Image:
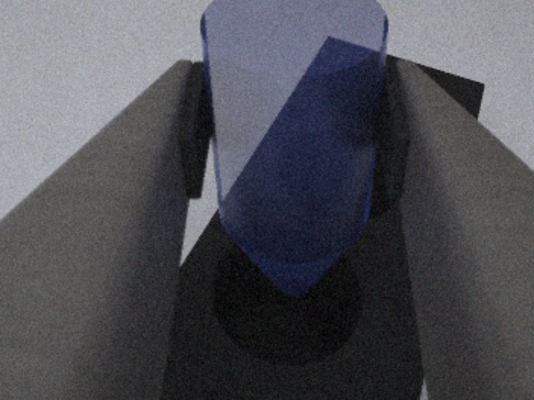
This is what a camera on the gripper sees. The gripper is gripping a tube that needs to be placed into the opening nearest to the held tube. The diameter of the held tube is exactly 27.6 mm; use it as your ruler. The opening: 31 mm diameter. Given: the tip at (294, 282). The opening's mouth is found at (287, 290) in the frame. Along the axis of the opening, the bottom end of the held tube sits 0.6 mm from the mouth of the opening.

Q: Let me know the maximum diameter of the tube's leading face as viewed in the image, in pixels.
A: 33 px
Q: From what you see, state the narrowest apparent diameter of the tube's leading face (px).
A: 29 px
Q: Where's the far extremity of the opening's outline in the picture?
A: (299, 230)
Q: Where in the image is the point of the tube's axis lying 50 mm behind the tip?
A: (294, 92)
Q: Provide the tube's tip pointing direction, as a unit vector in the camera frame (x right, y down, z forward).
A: [0.00, 0.82, 0.58]
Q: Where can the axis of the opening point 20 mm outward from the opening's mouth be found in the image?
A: (299, 226)
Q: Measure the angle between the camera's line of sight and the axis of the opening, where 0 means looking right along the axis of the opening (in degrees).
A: 34.5 deg
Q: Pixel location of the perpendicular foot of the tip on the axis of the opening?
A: (287, 288)
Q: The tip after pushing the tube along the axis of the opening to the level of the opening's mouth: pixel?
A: (293, 283)
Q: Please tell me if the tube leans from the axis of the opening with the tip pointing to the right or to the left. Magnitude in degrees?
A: right, 6.8 deg
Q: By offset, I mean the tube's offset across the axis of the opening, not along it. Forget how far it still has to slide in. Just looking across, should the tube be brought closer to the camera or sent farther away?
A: closer
